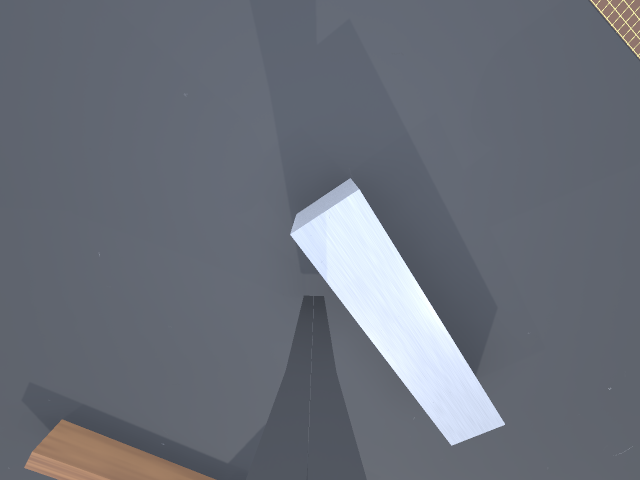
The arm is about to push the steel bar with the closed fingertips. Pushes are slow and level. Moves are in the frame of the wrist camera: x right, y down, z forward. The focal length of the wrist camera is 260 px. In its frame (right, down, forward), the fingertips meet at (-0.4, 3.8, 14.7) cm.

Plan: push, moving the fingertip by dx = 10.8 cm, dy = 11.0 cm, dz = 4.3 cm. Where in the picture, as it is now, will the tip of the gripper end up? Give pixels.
(462, 443)

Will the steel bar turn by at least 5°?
No

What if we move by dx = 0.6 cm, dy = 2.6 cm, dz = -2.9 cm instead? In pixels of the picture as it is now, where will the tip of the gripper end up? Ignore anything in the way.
(325, 381)

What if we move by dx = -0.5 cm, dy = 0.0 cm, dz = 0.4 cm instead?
(304, 305)

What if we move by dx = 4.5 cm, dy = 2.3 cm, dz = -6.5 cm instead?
(450, 432)
